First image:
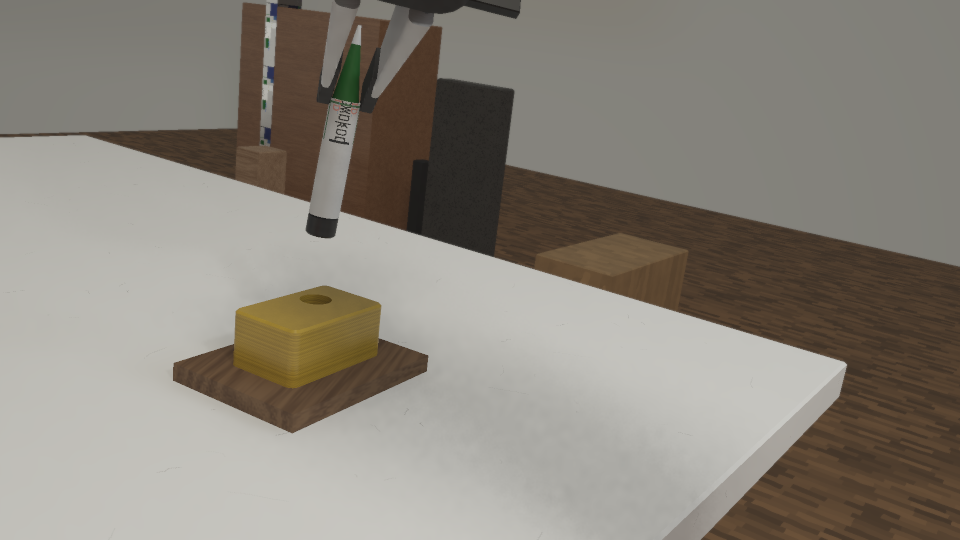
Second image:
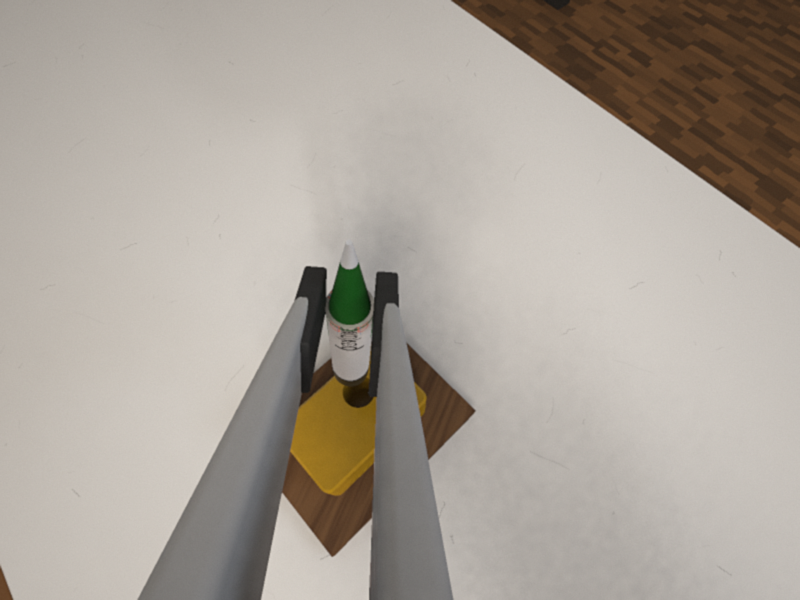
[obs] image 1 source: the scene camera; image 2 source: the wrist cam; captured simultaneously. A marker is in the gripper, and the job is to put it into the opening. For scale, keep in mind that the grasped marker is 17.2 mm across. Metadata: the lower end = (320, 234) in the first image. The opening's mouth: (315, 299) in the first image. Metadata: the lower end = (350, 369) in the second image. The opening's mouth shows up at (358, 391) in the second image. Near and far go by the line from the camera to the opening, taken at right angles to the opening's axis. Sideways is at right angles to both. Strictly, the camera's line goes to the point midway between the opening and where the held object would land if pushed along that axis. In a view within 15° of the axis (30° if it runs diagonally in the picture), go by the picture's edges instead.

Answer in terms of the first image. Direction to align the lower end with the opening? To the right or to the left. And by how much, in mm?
right, 0.1 mm
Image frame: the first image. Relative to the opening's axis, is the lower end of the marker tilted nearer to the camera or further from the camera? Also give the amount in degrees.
nearer, 0.8°
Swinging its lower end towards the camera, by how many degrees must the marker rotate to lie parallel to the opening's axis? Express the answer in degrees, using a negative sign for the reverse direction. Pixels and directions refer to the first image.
-0.8
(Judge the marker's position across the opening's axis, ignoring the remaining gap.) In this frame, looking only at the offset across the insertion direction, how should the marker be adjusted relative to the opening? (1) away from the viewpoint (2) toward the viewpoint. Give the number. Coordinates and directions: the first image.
2
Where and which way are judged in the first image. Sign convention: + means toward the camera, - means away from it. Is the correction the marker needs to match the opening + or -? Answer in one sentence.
The correction is +.
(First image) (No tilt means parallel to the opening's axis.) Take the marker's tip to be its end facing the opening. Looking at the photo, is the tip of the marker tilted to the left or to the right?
To the left.
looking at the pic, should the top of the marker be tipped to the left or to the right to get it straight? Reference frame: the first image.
left
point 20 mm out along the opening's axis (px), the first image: (318, 266)
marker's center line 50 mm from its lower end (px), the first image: (336, 148)
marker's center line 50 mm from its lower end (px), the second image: (350, 333)
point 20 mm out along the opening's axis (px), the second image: (354, 382)
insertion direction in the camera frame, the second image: [0.03, 0.42, 0.91]
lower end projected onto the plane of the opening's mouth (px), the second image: (358, 389)
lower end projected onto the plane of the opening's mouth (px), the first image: (315, 298)
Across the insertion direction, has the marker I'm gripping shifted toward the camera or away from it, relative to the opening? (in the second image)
It has shifted away from the camera.
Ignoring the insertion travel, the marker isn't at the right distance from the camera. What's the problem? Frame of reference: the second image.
It's too far from the camera.
